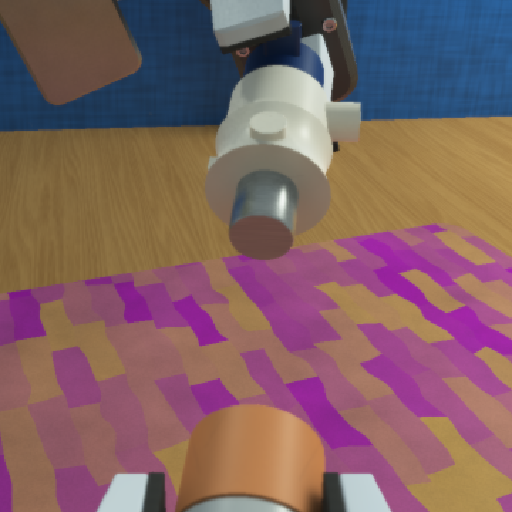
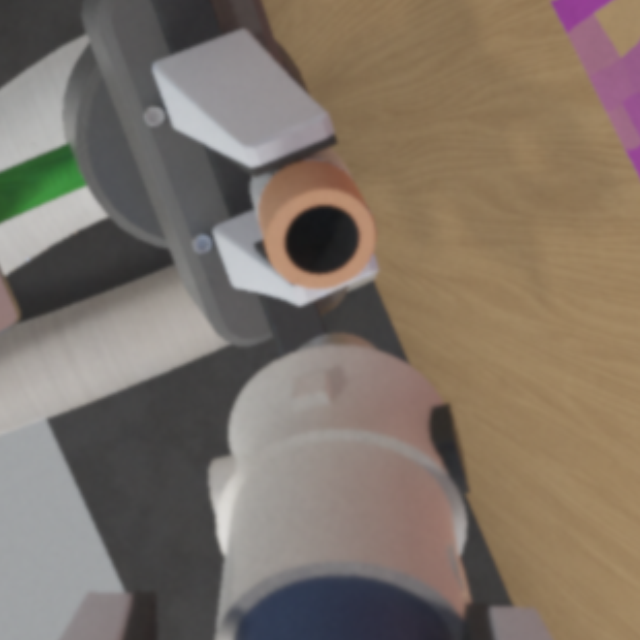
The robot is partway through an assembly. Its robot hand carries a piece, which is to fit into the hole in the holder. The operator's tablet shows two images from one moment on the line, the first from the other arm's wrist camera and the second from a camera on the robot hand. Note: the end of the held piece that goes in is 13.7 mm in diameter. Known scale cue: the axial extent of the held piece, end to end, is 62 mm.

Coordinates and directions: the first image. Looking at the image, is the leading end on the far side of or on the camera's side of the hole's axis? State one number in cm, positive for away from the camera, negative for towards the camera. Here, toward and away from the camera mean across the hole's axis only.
-0.48
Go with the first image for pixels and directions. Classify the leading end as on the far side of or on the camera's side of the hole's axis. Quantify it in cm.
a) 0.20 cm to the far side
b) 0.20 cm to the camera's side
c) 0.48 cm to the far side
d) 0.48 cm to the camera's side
d
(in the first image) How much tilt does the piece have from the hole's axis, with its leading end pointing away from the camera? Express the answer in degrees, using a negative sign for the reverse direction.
11
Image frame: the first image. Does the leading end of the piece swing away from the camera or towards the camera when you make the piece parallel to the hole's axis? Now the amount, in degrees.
11 deg towards
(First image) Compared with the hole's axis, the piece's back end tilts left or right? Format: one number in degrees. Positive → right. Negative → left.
0
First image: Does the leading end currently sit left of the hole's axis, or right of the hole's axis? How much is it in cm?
0.36 cm left
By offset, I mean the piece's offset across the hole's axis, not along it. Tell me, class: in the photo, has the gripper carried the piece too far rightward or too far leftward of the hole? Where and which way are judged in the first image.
It has carried it too far leftward.
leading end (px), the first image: [260, 238]
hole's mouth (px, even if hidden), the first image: [256, 450]
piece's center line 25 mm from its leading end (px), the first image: [271, 160]
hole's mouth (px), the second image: [322, 240]
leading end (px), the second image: [338, 373]
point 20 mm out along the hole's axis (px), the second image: [342, 290]
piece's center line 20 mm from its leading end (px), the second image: [339, 472]
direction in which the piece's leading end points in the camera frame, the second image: [0.05, -0.43, 0.90]
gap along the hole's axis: 4.76 cm
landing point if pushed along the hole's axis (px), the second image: [290, 233]
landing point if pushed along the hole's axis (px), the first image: [234, 425]
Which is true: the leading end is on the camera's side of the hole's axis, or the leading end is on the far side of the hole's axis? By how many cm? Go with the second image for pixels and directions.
0.34 cm to the camera's side
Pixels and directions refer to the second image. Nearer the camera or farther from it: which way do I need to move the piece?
Farther from it.
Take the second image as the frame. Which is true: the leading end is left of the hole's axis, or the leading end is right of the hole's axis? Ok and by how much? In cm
0.50 cm left
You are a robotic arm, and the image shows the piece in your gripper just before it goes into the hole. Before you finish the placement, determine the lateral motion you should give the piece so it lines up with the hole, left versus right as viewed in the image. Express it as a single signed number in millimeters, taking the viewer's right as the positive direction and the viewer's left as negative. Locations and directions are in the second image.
+5.0 mm
